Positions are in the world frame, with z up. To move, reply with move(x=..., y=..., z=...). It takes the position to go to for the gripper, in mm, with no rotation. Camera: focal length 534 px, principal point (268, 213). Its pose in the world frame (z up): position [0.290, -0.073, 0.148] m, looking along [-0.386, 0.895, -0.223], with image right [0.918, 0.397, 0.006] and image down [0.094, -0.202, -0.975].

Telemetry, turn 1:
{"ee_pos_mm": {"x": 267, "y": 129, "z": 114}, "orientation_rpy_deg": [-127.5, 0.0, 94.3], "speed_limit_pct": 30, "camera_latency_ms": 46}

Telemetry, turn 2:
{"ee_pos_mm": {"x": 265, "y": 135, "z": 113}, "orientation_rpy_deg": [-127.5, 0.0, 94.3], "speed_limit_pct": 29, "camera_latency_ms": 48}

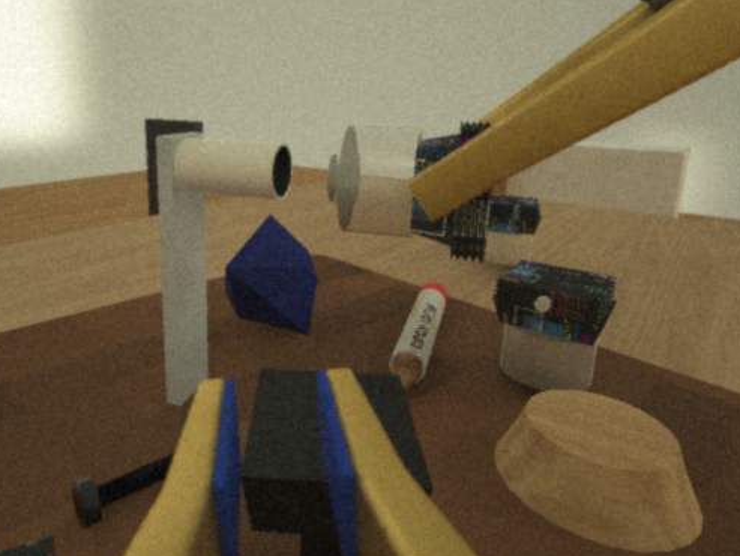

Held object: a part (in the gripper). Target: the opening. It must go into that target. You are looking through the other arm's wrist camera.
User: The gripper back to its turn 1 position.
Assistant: move(x=267, y=129, z=114)
